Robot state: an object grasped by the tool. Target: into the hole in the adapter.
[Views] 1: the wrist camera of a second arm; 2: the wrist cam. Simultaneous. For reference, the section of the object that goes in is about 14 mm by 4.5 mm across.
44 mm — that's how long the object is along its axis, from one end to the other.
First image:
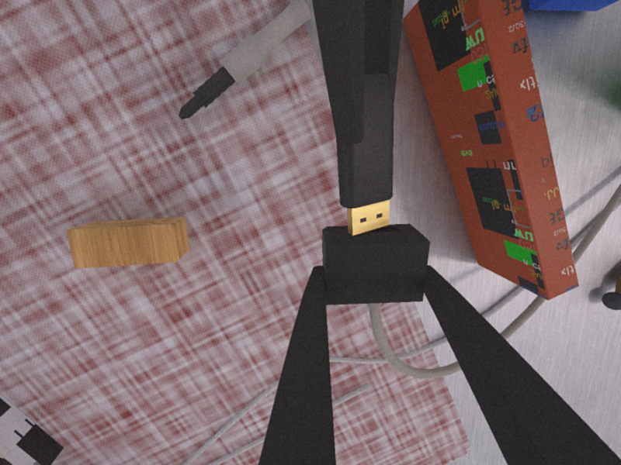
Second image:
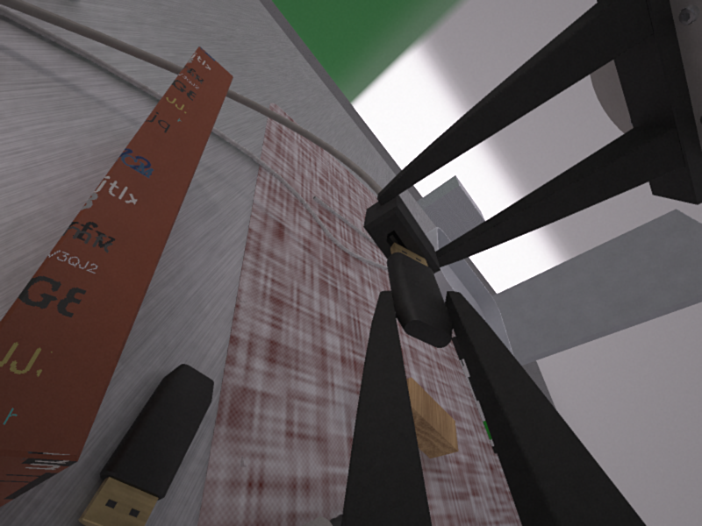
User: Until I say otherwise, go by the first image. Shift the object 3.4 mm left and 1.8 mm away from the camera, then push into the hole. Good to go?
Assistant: No. That move goes the wrong way. Tilt the object's back end 3 degrees right and 4 degrees away from the camera, pivoting on its tip. Roll it 24 degrees clockwise, as seen from its back end. Move the object 3.4 mm right and 1.8 mm away from the camera. Then slide it straight in.
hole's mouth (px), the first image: [377, 229]
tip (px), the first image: [367, 228]
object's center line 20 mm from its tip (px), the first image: [365, 165]
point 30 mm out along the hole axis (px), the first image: [383, 132]
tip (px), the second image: [406, 255]
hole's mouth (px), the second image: [399, 248]
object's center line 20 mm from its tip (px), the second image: [414, 284]
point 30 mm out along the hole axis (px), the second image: [401, 291]
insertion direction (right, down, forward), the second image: [0.10, -0.47, 0.88]
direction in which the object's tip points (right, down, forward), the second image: [0.02, -0.50, 0.87]
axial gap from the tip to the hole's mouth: 0.8 mm
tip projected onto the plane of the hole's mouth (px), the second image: [406, 254]
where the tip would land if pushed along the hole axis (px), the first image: [367, 230]
